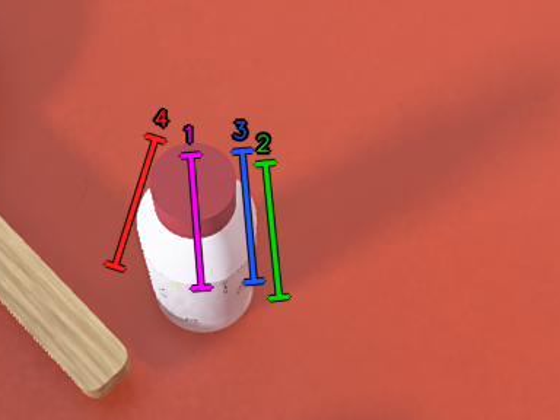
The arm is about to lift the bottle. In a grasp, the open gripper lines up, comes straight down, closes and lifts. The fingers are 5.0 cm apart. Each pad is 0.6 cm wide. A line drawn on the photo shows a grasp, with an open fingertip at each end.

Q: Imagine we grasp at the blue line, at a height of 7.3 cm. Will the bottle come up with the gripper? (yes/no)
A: no
